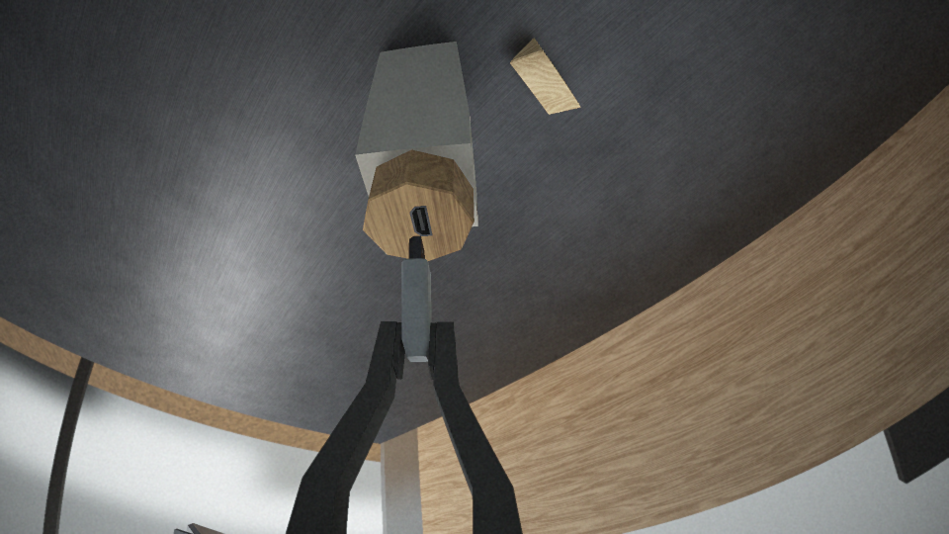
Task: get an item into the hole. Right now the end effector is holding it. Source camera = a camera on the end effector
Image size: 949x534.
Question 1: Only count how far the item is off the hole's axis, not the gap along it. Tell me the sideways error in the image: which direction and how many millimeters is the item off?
Left, 0.7 mm
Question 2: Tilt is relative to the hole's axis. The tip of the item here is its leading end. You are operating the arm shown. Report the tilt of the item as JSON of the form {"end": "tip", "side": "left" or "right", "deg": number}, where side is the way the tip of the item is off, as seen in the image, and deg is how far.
{"end": "tip", "side": "left", "deg": 5}
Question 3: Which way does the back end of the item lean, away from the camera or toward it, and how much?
Away from the camera, 16 degrees.
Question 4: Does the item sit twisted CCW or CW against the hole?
It sits twisted 5° CW.
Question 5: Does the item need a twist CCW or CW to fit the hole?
It needs a 5° twist CCW.
